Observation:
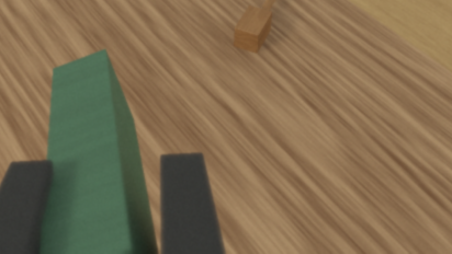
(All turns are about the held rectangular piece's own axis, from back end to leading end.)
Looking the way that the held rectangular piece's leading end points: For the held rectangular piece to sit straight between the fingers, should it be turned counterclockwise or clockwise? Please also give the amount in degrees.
Clockwise, 16 degrees

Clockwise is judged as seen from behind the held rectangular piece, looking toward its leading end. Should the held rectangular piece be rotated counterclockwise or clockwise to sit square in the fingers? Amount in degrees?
Clockwise, 16 degrees

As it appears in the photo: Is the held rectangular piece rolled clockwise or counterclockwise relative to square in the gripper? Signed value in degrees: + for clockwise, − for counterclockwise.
-16

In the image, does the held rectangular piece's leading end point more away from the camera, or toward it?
Away
